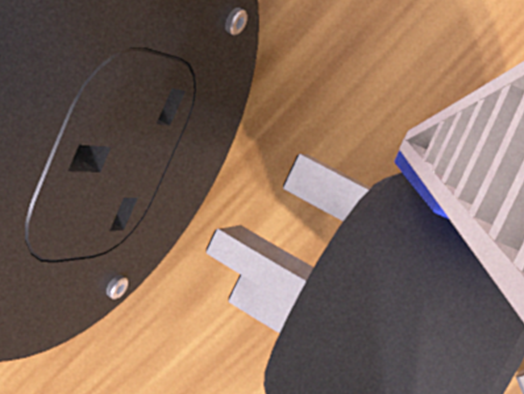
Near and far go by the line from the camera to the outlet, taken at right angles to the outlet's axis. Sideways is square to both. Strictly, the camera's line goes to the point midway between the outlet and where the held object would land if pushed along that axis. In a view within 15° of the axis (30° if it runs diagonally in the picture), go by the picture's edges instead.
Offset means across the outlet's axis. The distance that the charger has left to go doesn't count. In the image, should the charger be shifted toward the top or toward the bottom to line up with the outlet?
Toward the bottom
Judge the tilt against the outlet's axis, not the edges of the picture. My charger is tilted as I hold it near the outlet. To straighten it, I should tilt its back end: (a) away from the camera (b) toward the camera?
b
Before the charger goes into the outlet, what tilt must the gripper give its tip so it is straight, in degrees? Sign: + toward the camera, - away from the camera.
-2°
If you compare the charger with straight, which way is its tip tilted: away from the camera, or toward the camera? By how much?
Toward the camera, 2 degrees
